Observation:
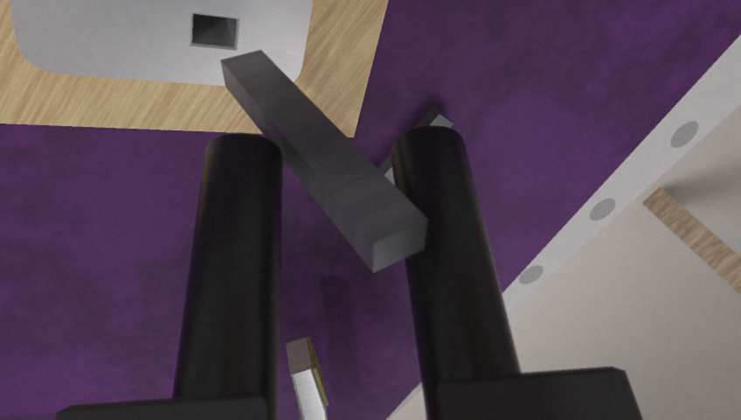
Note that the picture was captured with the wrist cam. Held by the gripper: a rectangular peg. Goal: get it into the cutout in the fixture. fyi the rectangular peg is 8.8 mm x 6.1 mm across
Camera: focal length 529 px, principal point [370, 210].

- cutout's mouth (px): [214, 31]
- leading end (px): [243, 68]
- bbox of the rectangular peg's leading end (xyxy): [220, 49, 264, 86]
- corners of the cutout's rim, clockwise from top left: [193, 14], [237, 19], [234, 48], [192, 43]
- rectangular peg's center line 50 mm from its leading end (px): [369, 211]
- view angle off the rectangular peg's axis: 32°
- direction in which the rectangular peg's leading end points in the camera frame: [-0.52, -0.59, 0.61]
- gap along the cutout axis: 15.2 mm
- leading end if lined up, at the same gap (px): [222, 61]
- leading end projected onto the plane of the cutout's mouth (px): [233, 38]
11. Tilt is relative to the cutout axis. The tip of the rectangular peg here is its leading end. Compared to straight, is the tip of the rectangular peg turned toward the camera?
Yes
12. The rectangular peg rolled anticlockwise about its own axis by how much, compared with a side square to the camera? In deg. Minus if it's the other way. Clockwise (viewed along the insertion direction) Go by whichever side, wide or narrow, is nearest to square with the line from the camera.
-29
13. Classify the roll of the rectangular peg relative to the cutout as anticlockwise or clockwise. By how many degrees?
anticlockwise, 14°
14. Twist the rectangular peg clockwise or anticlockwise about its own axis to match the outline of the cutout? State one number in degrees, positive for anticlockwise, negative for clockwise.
-14
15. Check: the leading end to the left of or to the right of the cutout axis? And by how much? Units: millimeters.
right, 3.7 mm
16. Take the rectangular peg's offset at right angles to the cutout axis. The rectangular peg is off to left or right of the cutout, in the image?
Right
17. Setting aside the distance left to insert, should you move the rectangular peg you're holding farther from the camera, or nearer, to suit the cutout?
Nearer
